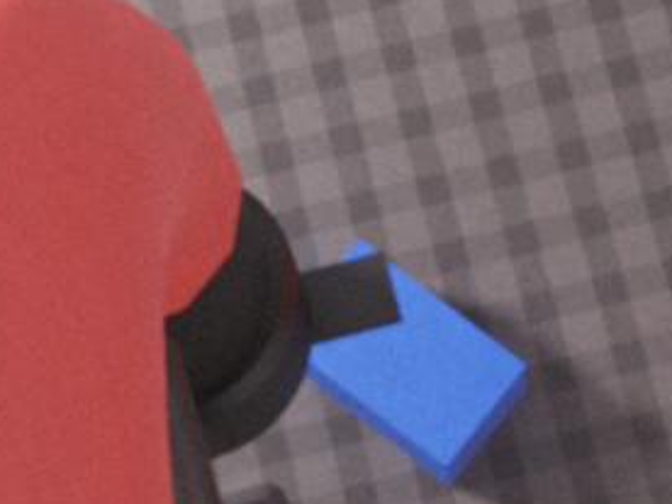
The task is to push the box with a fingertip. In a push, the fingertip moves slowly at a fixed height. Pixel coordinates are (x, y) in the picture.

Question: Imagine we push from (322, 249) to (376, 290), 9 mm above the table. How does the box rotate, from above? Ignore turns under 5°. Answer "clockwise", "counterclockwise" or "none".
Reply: clockwise
